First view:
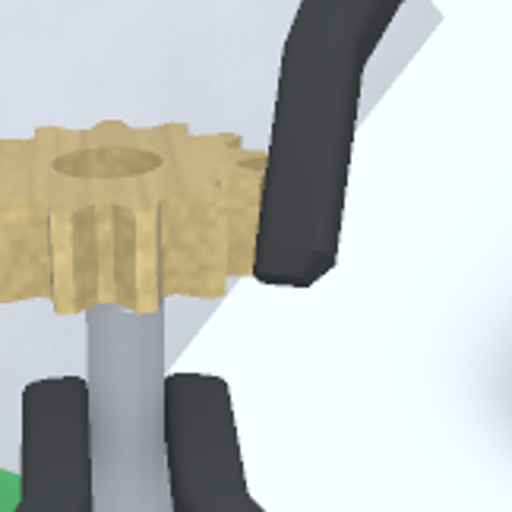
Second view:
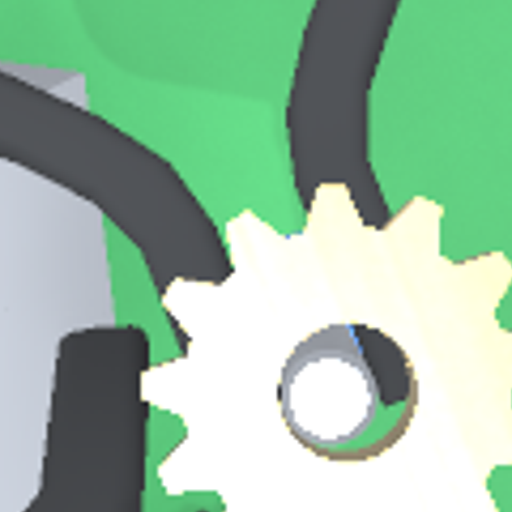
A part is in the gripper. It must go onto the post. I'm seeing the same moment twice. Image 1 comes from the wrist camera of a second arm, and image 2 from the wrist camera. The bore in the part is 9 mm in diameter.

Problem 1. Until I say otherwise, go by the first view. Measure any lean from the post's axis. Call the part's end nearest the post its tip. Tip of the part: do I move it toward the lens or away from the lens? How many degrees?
Toward the lens, 3°
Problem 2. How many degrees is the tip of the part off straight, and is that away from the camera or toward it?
3°, away from the camera
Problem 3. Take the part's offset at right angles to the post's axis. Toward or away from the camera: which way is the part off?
Toward the camera
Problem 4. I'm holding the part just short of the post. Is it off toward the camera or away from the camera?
It's off toward the camera.
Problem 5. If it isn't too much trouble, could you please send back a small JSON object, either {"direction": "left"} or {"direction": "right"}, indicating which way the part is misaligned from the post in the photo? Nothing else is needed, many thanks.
{"direction": "left"}
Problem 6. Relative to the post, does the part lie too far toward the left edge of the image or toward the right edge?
It lies too far toward the left edge.
